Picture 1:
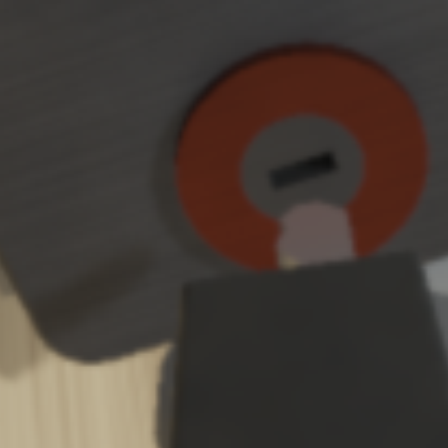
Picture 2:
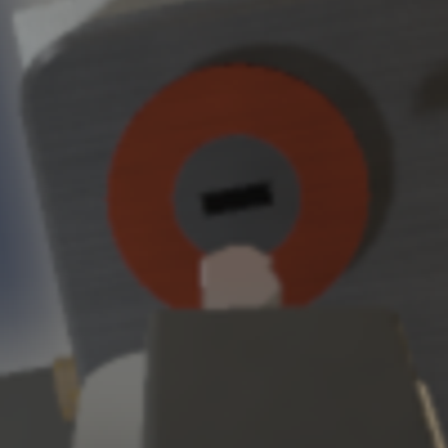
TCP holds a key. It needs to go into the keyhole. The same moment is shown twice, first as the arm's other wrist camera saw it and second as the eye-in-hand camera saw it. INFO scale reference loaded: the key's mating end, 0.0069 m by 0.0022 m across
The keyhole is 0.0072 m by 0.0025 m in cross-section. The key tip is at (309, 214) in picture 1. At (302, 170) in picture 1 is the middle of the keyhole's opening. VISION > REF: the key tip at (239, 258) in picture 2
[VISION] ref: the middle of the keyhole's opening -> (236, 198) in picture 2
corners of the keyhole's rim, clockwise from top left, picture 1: (265, 171), (331, 149), (338, 169), (273, 191)
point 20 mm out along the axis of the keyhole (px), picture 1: (322, 277)
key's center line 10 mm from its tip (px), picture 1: (314, 255)
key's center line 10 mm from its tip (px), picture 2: (242, 301)
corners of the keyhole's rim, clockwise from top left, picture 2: (199, 193), (269, 180), (274, 204), (204, 217)
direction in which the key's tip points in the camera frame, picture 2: [0.02, -0.46, 0.89]
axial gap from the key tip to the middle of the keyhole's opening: 13.8 mm
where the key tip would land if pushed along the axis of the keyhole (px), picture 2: (239, 230)
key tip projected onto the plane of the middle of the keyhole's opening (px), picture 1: (296, 144)

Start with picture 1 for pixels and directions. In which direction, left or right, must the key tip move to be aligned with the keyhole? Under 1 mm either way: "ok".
ok

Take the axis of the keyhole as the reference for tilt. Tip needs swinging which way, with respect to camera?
Toward the camera.

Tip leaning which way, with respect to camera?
Away from the camera.

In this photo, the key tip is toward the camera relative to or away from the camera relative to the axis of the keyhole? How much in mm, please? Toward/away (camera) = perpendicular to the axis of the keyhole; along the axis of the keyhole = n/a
toward, 3.2 mm

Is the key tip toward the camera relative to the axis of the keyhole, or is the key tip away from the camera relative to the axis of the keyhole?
toward

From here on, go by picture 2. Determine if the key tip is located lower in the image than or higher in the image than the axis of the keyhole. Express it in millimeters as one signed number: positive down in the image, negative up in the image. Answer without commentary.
3.2

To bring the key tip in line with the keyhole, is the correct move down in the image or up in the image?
up
